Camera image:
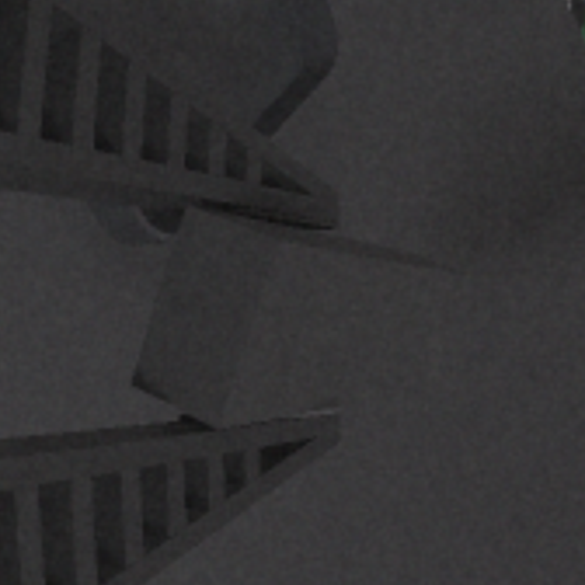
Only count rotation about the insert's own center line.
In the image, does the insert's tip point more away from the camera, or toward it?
Away
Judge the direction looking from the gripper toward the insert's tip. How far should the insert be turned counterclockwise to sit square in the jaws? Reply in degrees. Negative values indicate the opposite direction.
21.0
